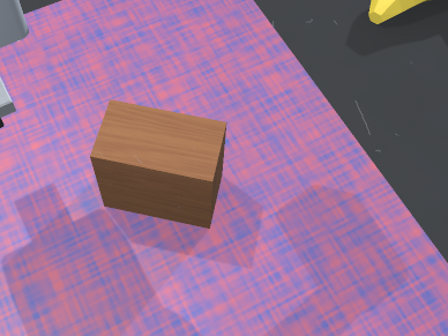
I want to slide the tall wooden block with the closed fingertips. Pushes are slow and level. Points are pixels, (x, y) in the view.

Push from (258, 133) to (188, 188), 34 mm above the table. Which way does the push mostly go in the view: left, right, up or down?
left

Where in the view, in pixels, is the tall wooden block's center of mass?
(161, 166)

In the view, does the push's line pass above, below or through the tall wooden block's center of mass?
Below it

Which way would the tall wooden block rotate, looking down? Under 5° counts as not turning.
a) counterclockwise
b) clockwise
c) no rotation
b
